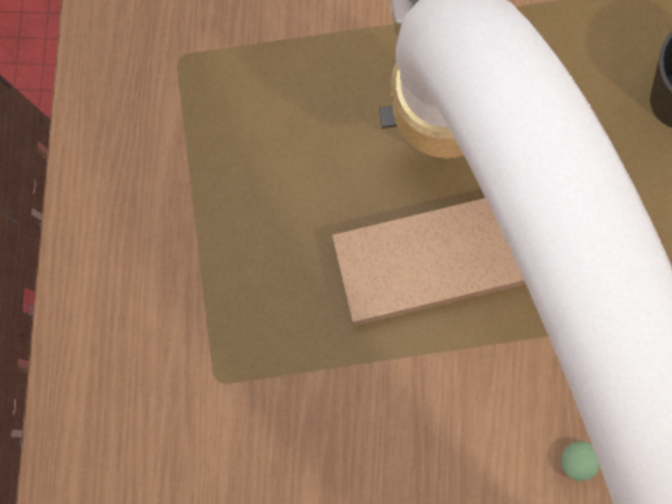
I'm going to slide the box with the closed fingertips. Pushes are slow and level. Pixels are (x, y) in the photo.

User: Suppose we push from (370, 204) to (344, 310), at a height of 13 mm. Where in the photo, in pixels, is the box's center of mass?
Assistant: (432, 259)

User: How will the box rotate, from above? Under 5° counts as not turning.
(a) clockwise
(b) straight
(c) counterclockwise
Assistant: c
